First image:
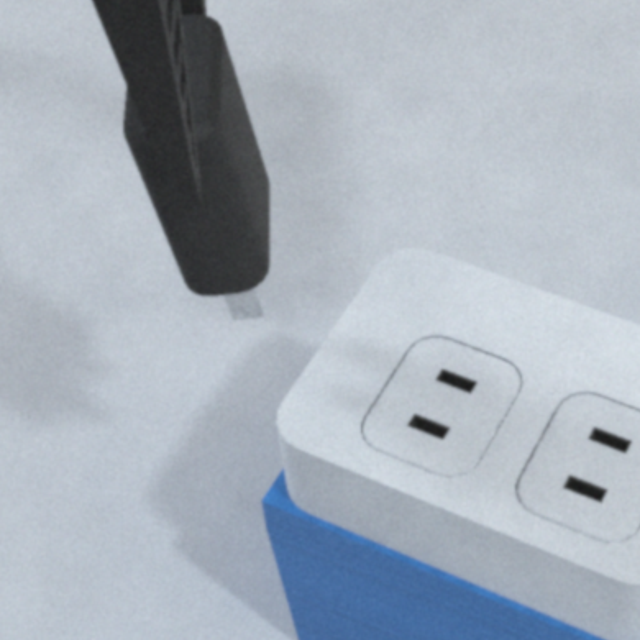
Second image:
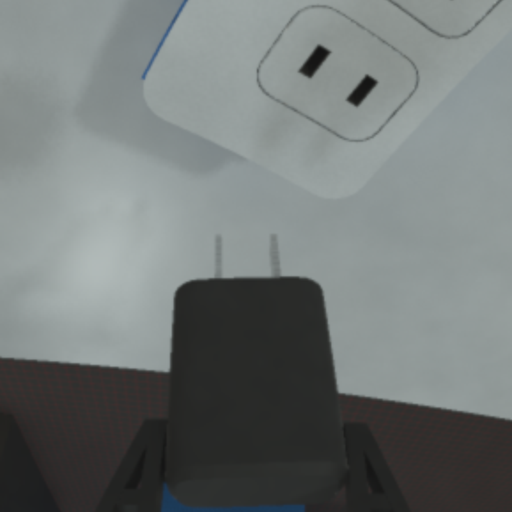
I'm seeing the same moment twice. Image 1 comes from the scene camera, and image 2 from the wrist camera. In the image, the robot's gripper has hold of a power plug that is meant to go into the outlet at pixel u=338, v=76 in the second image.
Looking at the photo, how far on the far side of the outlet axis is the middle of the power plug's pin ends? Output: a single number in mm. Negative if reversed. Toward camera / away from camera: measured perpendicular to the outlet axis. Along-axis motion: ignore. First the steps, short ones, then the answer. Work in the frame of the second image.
The second image: tip at (246, 242), outlet at (338, 76)
The first image: tip at (249, 291), outlet at (442, 403)
Let g be the gap along the axis, d the offset away from the second image's camera, and s the offset to the right in the second image
s ≈ -23.4 mm
In the second image it looks 30.9 mm out along the axis: 0.32 g + 0.91 d + 0.27 s = 30.9
In the first image it looks 23.6 mm out along the axis: 0.59 g - 0.12 d - 0.8 s = 23.6
Solving: g = 15.5 mm, d = 35.5 mm
Answer: 35.5
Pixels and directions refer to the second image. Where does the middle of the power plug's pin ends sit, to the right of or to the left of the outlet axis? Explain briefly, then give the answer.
Tip at (246, 242), outlet at (338, 76)
Gap along the axis ≈ 15.5 mm
Pushed straight in, it lands at (248, 209)
Its miss has a component of 99.3 px to the left
Scale that way ≈ 4.25 px/mm
Offset = 99.3 / 4.25 = 23.4 mm
Answer: Left
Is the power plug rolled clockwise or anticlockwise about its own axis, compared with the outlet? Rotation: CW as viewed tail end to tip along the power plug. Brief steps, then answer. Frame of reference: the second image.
Across its tip, its midline runs from (215, 243) to (276, 242)
Matched to the outlet, that would run from (219, 232) to (271, 253)
So it's rolled about 30° anticlockwise
Answer: Anticlockwise
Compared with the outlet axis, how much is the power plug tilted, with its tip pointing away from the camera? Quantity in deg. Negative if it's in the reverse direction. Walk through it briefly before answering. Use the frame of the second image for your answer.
If it were straight, the power plug would be seen about 35° from end-on
It's seen about 41° from end-on
Its tail end leans 41 - 35 = 6° further from the camera, so its tip points nearer to the camera
Answer: -6
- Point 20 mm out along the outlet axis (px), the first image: (441, 342)
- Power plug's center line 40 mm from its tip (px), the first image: (203, 161)
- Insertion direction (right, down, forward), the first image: [0.00, 0.67, 0.74]
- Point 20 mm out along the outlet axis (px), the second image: (349, 106)
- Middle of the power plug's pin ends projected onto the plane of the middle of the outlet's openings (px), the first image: (257, 339)
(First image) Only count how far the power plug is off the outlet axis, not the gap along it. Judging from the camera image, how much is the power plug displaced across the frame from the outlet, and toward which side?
36.6 mm toward the left
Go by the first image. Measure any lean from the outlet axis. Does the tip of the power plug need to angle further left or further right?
Further left
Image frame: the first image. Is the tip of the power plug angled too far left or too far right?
Too far right
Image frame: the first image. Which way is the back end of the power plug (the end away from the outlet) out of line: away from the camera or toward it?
Toward it
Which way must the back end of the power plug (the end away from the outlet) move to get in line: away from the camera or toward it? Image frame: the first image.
Away from the camera
